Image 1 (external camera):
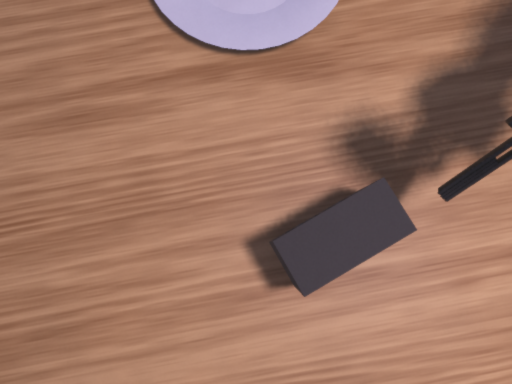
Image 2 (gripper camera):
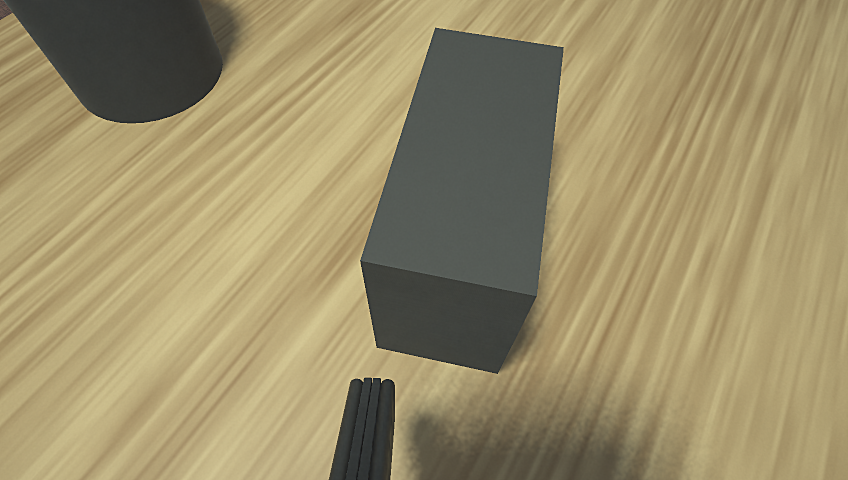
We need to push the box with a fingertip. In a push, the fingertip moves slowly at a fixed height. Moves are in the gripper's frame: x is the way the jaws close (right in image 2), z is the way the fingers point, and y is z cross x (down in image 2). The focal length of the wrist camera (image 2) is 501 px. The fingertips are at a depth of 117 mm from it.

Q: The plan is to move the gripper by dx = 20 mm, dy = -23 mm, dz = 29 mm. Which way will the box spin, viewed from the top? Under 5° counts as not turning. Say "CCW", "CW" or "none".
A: none

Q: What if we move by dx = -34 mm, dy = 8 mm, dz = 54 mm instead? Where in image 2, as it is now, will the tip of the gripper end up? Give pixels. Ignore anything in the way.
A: (288, 316)

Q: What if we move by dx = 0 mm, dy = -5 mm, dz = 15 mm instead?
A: (377, 349)
